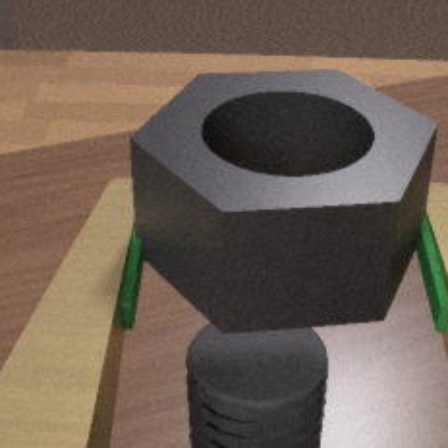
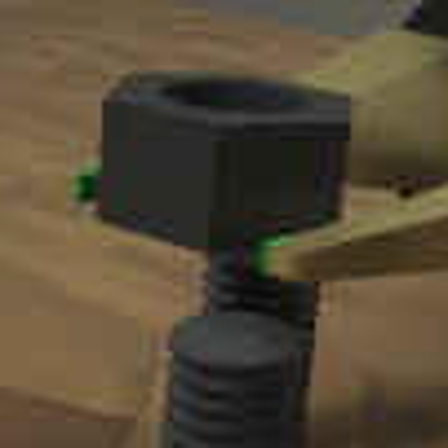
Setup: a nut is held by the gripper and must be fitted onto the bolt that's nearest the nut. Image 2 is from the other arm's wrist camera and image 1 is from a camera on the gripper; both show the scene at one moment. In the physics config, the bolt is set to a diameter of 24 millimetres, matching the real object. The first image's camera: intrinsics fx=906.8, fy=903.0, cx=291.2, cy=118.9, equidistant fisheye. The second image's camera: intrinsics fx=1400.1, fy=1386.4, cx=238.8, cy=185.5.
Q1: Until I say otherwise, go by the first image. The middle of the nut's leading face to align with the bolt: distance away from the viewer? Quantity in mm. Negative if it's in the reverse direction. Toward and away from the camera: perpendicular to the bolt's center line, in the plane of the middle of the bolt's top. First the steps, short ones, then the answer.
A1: The first image: bottom at (282, 246), bolt at (257, 353)
The second image: bottom at (223, 216), bolt at (238, 334)
Let g be the gap along the axis, d the offset away from the first image's camera, and s the offset to the right in the first image
s ≈ 3.3 mm
In the first image it looks 16.5 mm out along the axis: 0.72 g + 0.69 d - 0.01 s = 16.5
In the second image it looks 19.3 mm out along the axis: 0.93 g - 0.26 d + 0.25 s = 19.3
Solving: g = 20.6 mm, d = 2.5 mm
Answer: -2.5
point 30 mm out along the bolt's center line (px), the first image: (261, 202)
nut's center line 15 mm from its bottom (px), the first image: (286, 162)
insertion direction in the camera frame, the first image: [-0.04, 0.88, 0.48]
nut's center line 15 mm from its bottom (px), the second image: (231, 128)
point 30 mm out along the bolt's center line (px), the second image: (253, 163)
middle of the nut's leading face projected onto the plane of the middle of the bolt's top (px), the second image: (213, 331)
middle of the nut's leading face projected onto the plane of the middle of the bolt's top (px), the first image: (278, 343)
